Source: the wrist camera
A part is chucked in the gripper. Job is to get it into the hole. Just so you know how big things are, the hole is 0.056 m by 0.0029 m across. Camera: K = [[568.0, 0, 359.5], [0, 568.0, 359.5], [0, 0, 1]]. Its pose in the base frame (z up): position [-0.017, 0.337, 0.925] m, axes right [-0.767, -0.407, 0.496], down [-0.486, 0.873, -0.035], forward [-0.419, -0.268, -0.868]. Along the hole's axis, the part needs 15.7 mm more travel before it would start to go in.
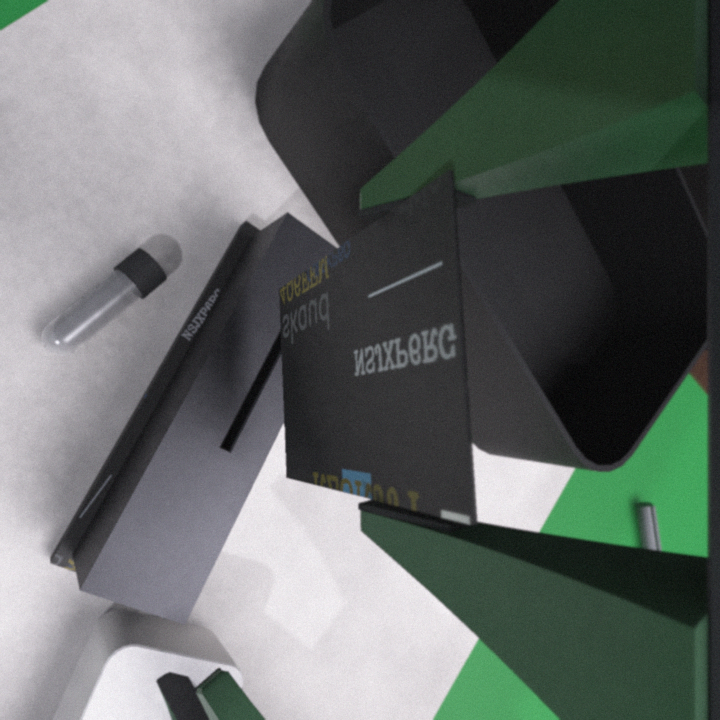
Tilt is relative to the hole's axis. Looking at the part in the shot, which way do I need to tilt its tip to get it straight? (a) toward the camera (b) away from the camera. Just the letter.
a
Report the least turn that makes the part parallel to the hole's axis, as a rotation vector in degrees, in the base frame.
[-2, -5, 0]
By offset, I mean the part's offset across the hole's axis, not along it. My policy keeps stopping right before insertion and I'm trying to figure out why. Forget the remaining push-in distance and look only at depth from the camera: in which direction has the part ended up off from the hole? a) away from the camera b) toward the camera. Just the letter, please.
b
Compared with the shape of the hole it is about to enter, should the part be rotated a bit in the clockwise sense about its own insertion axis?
Yes
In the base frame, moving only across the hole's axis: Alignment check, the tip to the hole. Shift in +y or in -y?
-y
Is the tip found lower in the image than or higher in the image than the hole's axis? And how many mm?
5 mm lower
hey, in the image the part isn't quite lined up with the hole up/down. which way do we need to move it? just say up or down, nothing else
up
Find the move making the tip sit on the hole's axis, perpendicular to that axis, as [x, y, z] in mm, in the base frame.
[1.3, -4.9, 0.0]
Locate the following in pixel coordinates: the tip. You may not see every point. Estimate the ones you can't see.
(283, 382)
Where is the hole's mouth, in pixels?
(268, 366)
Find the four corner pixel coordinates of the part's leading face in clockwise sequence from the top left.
(278, 294), (281, 294), (288, 472), (285, 472)
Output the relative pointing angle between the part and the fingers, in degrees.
21
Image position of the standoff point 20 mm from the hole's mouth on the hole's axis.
(293, 364)
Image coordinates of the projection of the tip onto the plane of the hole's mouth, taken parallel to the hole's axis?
(264, 382)
